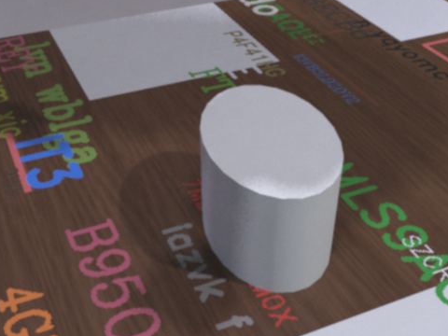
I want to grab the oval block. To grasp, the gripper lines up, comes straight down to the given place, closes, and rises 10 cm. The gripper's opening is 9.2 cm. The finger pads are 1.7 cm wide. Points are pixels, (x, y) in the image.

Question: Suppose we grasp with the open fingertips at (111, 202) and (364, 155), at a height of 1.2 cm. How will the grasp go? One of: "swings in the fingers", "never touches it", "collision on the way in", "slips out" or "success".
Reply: success
